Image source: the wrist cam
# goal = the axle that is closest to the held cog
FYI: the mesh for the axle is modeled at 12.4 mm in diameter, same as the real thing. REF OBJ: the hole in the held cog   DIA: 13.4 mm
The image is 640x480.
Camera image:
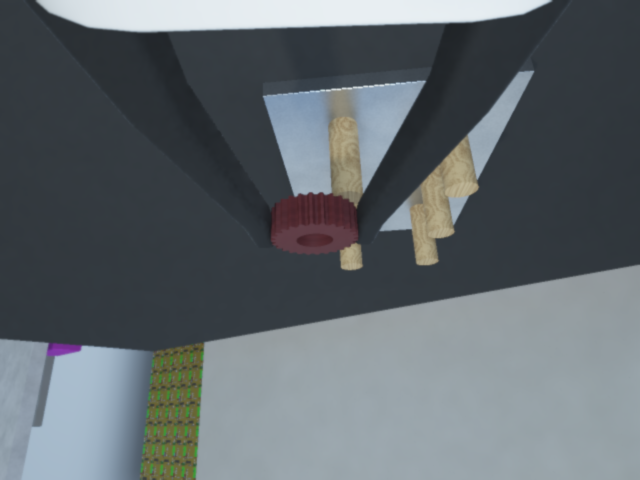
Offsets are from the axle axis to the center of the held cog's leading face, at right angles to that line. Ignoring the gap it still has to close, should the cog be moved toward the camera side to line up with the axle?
No
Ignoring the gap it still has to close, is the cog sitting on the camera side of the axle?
Yes
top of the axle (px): (347, 198)
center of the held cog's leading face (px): (313, 211)
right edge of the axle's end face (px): (363, 197)
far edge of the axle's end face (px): (347, 205)
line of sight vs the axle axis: 63°
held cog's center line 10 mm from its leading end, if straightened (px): (314, 236)
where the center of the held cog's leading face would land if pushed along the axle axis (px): (313, 194)
